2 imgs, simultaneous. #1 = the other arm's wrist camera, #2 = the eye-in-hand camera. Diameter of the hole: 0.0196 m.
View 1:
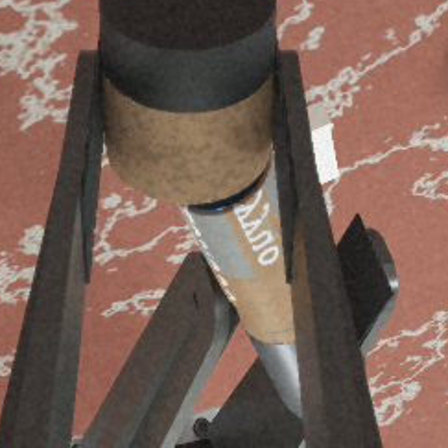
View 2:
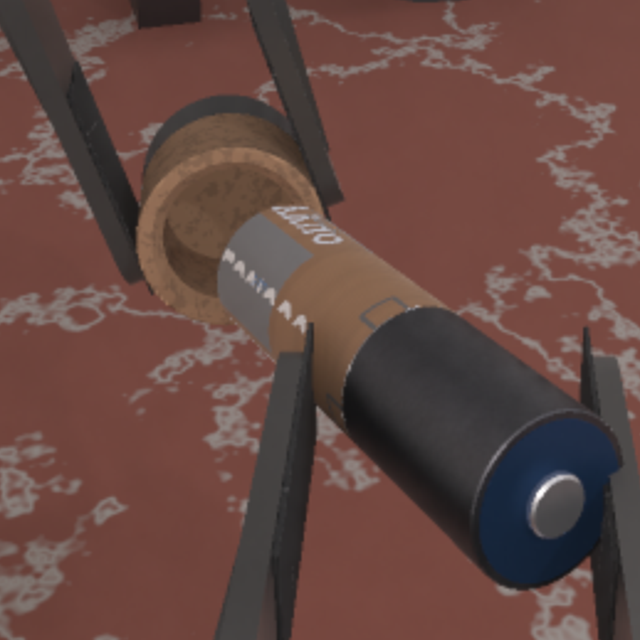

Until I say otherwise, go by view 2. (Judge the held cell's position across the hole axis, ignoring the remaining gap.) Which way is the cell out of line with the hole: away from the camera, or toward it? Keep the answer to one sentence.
It is out of line away from the camera.

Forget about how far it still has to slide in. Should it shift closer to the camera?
Yes

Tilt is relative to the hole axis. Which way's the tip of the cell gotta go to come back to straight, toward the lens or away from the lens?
Away

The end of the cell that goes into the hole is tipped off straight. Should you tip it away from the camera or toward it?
away
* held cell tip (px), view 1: (219, 165)
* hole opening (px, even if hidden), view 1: (188, 141)
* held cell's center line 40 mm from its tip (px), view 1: (286, 301)
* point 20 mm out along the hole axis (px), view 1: (188, 233)
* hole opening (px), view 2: (232, 238)
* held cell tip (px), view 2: (278, 268)
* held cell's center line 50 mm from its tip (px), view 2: (470, 431)
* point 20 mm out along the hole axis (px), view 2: (237, 295)
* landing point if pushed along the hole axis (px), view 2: (274, 245)
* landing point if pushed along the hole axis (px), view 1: (219, 126)
